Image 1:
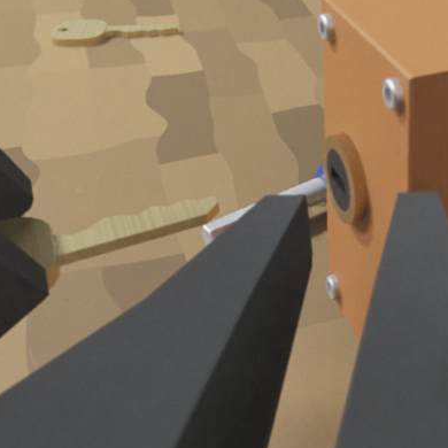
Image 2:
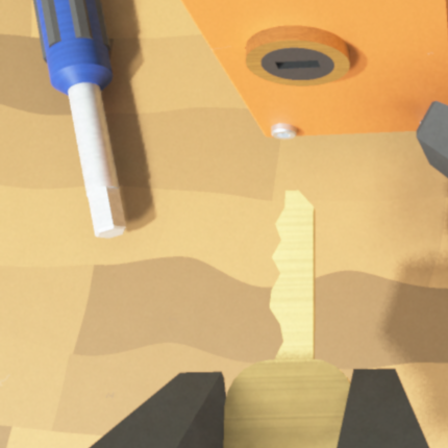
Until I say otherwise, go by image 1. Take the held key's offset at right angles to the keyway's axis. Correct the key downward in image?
Yes

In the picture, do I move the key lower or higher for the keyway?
Move it lower in the picture.

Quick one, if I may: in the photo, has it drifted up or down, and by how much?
Up, 1 mm

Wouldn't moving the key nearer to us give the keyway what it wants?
No

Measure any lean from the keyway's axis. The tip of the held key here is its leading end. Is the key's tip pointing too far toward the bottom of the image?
No
